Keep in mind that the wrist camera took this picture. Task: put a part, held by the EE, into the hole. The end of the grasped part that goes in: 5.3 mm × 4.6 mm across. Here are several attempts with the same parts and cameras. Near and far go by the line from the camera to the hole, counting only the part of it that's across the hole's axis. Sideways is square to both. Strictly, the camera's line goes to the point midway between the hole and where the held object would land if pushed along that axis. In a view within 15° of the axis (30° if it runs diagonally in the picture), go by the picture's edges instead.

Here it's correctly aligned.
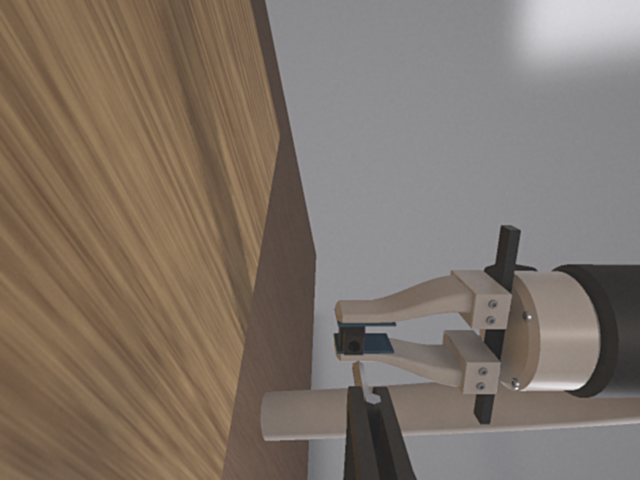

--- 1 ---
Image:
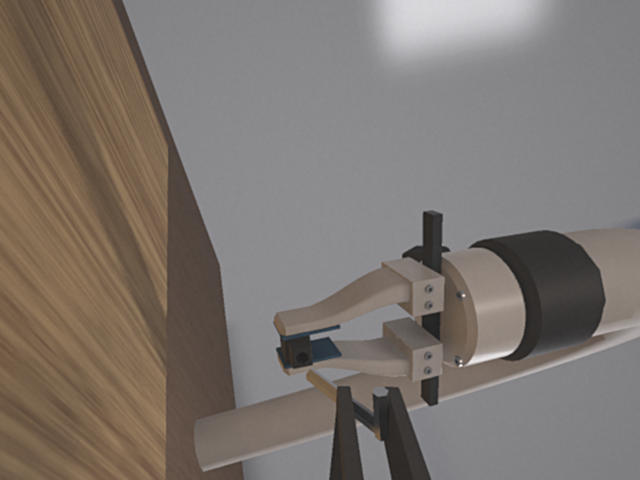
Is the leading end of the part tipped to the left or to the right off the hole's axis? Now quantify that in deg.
left, 19 degrees

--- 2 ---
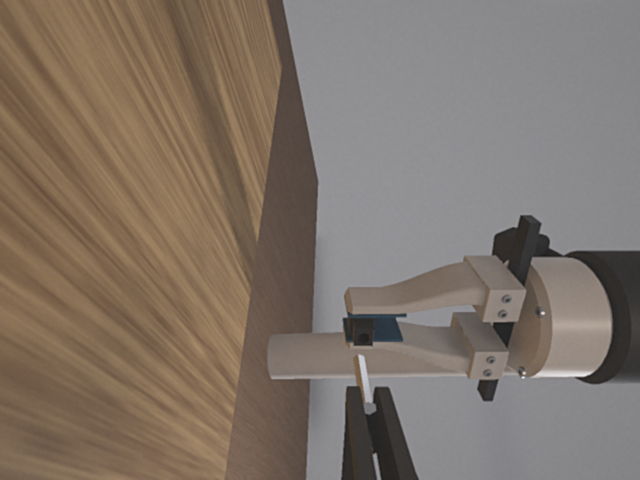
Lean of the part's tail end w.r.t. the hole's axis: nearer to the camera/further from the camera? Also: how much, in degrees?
nearer, 2 degrees
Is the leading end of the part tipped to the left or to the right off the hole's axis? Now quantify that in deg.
left, 1 degree

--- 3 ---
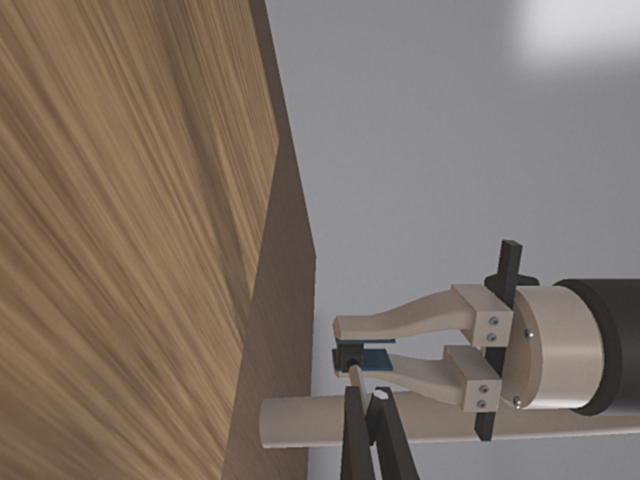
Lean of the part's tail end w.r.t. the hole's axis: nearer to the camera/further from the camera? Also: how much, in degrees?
nearer, 4 degrees
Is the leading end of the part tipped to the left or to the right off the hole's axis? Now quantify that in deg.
left, 1 degree
